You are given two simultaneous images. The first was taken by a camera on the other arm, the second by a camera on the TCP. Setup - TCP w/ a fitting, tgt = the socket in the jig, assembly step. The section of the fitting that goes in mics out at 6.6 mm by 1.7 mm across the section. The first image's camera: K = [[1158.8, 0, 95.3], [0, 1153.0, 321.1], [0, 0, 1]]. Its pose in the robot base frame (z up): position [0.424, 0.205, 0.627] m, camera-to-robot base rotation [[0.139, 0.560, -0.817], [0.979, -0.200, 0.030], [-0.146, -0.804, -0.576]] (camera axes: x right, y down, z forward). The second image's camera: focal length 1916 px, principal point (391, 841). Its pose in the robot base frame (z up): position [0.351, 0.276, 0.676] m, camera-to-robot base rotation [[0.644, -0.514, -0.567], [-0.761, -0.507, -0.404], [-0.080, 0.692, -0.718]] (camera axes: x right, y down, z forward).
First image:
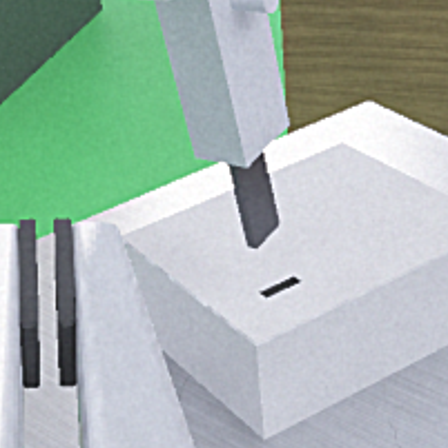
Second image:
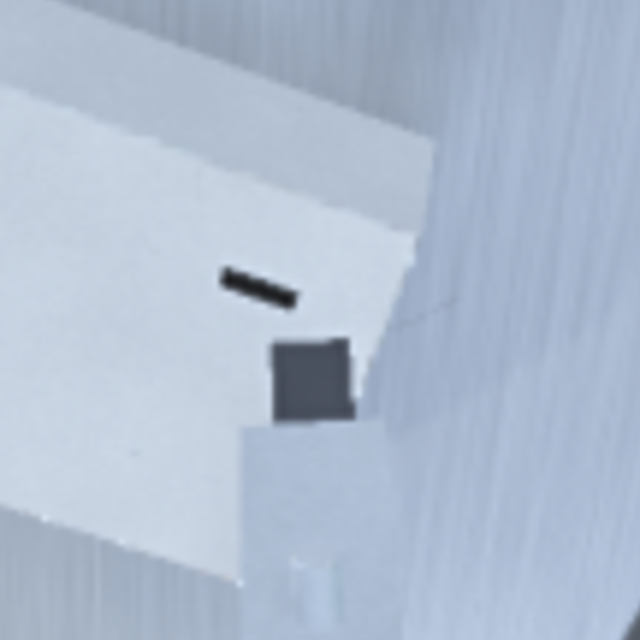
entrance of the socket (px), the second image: (258, 289)
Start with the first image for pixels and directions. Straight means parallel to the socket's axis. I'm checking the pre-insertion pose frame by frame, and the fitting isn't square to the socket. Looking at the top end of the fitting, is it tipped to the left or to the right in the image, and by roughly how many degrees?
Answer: To the left, about 7°
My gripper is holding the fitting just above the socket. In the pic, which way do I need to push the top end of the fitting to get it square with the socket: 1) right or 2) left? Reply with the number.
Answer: 1
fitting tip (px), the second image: (310, 348)
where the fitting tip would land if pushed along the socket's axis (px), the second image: (328, 268)
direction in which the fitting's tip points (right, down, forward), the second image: [-0.05, -0.73, 0.68]
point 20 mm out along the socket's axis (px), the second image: (227, 406)
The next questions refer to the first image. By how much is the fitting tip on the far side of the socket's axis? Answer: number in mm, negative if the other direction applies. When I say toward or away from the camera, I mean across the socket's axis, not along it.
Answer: -6
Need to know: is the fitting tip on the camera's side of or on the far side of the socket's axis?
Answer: camera's side
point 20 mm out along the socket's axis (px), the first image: (273, 179)
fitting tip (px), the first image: (264, 236)
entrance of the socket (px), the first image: (280, 287)
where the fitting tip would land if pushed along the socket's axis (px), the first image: (269, 310)
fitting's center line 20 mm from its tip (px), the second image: (316, 492)
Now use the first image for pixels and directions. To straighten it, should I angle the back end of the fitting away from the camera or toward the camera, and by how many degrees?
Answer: Away from the camera, 4 degrees
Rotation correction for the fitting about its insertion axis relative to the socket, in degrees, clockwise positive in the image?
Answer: +21
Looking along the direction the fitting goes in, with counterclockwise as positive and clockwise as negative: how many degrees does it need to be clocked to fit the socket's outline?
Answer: -21°
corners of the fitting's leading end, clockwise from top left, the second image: (270, 341), (349, 337), (350, 355), (272, 359)
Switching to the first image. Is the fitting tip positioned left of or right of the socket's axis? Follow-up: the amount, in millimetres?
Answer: 2 mm left
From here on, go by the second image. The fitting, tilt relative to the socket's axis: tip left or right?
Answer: left
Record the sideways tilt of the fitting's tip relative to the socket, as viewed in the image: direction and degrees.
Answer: Left, 8°
